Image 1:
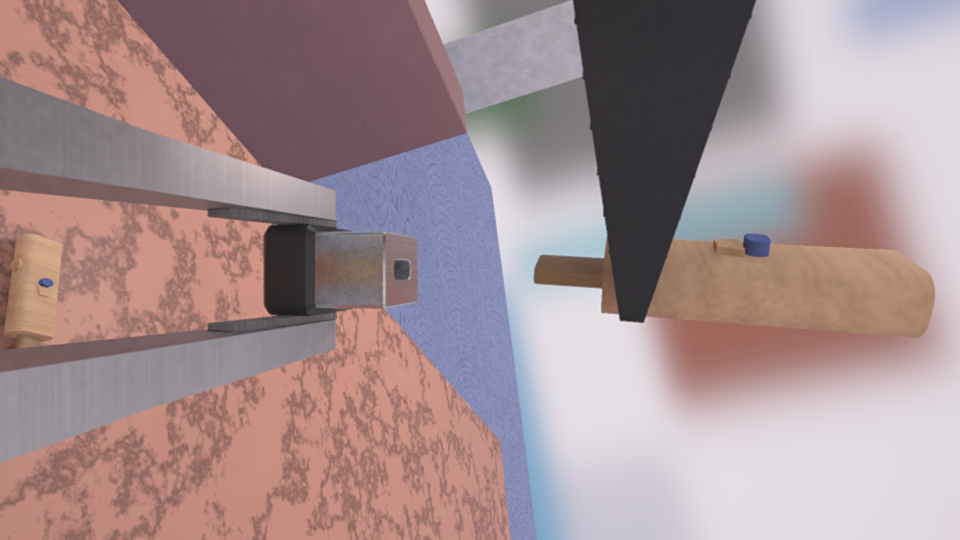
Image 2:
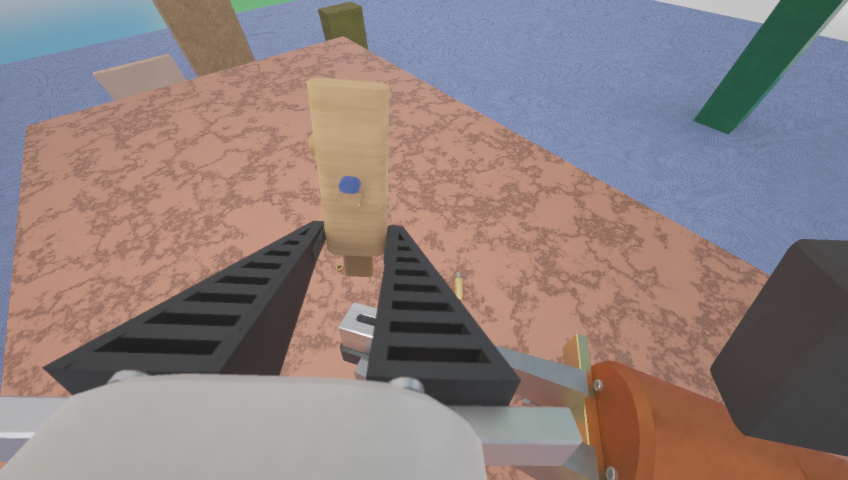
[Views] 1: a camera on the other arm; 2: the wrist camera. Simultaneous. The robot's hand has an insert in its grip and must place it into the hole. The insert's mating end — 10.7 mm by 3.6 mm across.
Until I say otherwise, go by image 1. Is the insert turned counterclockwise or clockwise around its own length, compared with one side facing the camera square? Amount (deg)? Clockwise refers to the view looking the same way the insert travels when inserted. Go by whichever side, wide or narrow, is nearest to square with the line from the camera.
19 degrees counterclockwise
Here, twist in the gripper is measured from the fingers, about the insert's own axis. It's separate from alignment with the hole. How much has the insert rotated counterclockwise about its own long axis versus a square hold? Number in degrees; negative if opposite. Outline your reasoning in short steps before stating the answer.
Across its leading end, its midline runs from (537, 276) to (537, 260)
Square in the fingers, that would run from (537, 276) to (537, 260)
So it's rolled about 0°
=> 0
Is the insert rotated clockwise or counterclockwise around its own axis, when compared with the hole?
Counterclockwise
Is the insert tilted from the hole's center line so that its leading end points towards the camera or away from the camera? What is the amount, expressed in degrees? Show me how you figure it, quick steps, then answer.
Leading end at (537, 268)
50 mm back along its center line: (820, 286)
If it were straight, that would be at (816, 268)
The difference has a component of 5.1 px towards the camera
At about 2.19 px/mm, that's 5.1 / 2.19 = 2.3 mm
Its rear end leans asin(2.3 / 50) = 3° that way, so its leading end points away from the camera
=> 3 degrees away
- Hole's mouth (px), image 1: (402, 270)
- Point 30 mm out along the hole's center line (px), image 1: (553, 270)
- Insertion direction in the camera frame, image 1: [-0.98, 0.00, 0.18]
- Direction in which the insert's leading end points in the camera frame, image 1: [-0.97, -0.06, 0.22]
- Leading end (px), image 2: (359, 273)
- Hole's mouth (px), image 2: (368, 319)
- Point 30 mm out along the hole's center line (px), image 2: (360, 267)
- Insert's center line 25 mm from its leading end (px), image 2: (356, 214)
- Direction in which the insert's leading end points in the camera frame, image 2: [-0.08, 0.82, 0.57]
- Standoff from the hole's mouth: 26.9 mm
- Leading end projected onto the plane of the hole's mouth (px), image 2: (366, 319)
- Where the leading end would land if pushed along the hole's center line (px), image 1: (404, 268)
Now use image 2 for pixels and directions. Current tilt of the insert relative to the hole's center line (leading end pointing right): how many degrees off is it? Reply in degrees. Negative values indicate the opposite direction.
-4
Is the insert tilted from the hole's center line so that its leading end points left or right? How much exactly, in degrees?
4 degrees left
